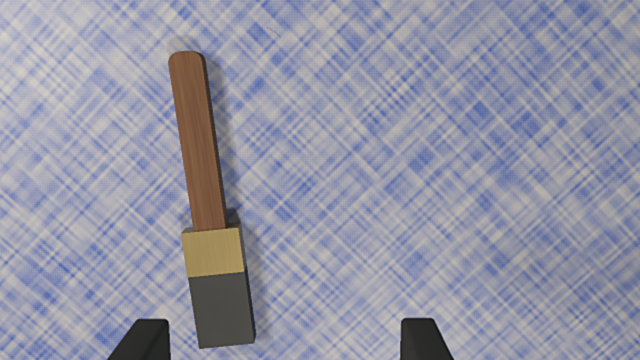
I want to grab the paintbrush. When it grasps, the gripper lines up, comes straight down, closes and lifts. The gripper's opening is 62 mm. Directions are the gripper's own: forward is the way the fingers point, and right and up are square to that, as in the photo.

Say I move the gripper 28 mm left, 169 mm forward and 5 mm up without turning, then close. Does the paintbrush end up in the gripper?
No.

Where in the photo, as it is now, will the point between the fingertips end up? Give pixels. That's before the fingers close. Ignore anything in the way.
(251, 195)

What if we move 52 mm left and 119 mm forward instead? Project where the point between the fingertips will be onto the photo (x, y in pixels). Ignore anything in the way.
(191, 227)

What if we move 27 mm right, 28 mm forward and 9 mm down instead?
(373, 327)

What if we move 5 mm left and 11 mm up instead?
(267, 306)
